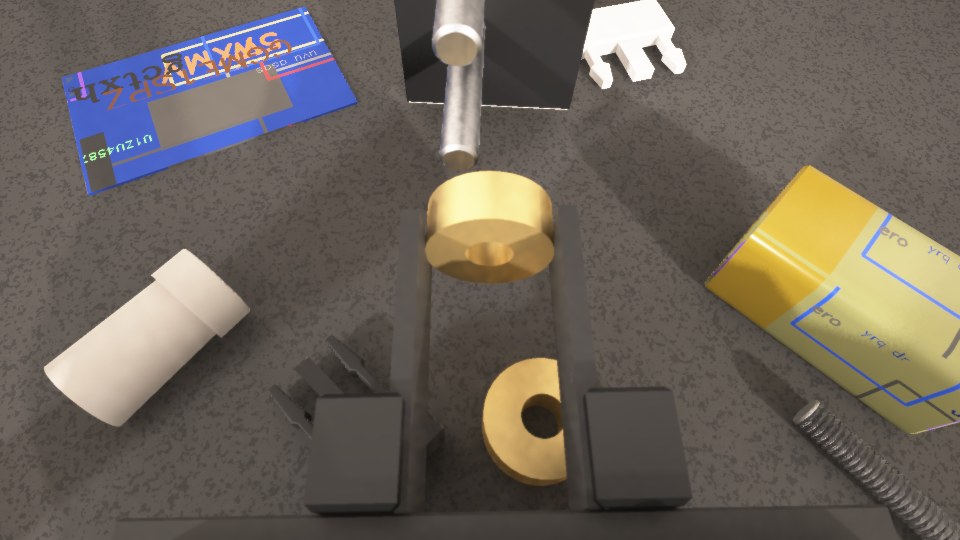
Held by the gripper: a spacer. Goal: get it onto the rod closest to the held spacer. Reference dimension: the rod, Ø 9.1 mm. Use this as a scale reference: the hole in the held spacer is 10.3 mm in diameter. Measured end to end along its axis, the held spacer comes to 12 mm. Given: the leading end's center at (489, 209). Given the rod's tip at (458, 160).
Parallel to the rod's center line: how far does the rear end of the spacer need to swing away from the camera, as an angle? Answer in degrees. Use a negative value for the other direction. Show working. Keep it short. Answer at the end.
If it were straight, the spacer would be seen about 56° from end-on
It's seen about 55° from end-on
Its rear end leans 56 - 55 = 1° closer to the camera, so its leading end points farther from the camera
=> 1
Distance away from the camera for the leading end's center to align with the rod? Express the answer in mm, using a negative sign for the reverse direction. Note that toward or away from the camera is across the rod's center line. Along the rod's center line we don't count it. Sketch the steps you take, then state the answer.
Leading end at (489, 209), rod at (458, 160)
Gap along the axis ≈ 11.5 mm
Pushed straight on, it lands at (491, 168)
Its miss has a component of 5.7 px farther from the camera
Scale that way ≈ 2.76 px/mm
Offset = 5.7 / 2.76 = 2.1 mm
=> -2.1
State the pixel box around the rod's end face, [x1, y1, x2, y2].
[442, 149, 474, 170]
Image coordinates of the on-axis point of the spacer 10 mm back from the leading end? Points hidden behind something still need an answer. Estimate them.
(489, 247)
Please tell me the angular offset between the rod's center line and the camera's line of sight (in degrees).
51
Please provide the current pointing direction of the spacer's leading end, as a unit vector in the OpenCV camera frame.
[0.01, -0.88, 0.48]
